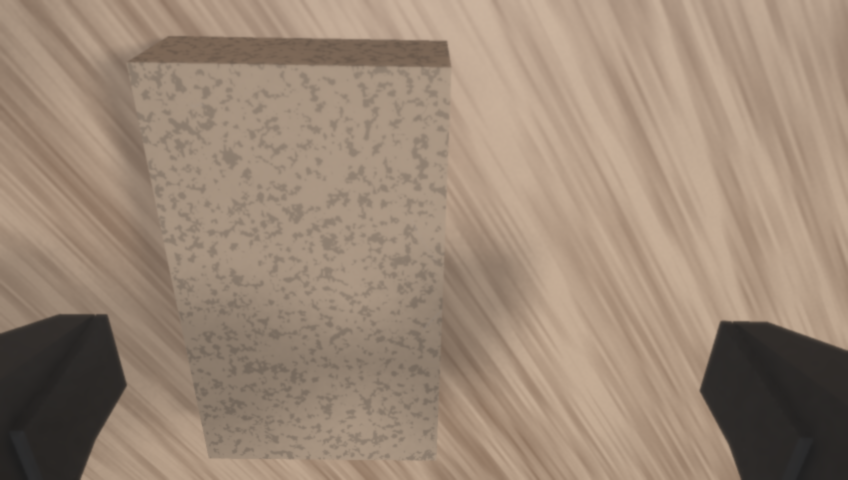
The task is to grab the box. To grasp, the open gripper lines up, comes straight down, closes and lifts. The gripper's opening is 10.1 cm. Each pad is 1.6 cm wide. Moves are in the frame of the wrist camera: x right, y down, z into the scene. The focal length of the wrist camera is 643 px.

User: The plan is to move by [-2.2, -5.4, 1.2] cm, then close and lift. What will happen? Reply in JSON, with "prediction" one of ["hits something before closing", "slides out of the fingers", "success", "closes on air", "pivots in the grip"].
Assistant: {"prediction": "success"}
